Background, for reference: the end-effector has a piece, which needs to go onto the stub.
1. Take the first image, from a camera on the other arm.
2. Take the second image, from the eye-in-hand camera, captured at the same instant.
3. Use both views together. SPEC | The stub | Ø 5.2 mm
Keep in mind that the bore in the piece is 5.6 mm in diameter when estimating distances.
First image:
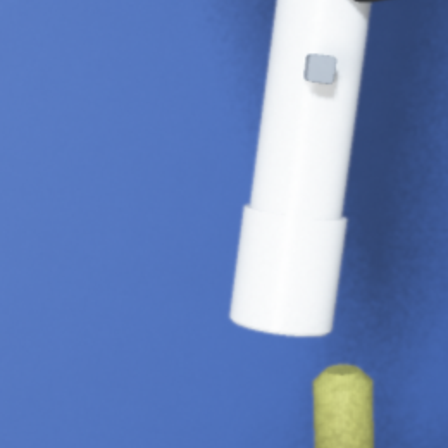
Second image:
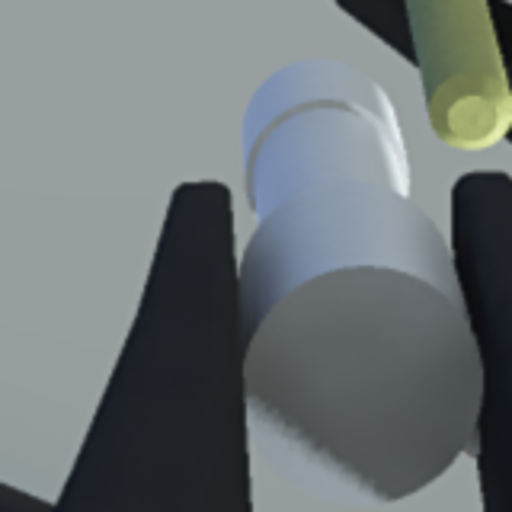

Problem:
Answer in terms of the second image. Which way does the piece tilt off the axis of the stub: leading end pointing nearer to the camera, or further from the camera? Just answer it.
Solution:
further

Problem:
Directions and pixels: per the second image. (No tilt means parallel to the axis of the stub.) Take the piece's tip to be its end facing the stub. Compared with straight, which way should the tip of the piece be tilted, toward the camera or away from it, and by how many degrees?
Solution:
Toward the camera, 11°

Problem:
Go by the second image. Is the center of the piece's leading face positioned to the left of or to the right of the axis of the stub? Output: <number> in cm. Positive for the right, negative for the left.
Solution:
-0.9

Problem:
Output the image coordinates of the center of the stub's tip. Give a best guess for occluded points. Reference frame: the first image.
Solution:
(342, 369)

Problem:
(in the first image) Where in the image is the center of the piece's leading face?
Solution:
(280, 326)

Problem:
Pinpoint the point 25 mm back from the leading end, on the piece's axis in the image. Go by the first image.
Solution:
(317, 50)

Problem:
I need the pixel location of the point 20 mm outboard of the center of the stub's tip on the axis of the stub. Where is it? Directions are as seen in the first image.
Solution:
(337, 140)

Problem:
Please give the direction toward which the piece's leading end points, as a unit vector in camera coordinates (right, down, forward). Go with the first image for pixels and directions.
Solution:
[-0.13, 0.98, 0.12]

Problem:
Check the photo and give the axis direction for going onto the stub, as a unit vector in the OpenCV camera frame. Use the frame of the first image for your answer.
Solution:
[0.03, 0.97, 0.24]

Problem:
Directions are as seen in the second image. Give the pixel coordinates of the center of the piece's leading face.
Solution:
(318, 134)

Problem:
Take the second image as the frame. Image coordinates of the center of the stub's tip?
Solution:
(472, 118)

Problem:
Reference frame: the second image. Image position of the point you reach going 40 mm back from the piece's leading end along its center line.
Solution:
(355, 346)

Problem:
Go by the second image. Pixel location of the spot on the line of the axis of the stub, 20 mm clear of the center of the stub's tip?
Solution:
(510, 279)

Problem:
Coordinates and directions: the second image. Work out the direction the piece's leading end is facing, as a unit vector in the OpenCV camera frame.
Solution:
[0.02, -0.07, 1.00]

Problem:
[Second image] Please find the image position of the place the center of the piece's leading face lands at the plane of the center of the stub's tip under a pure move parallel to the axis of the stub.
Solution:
(317, 120)

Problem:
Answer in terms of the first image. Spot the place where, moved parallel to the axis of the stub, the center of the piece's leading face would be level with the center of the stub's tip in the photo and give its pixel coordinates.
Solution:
(281, 345)
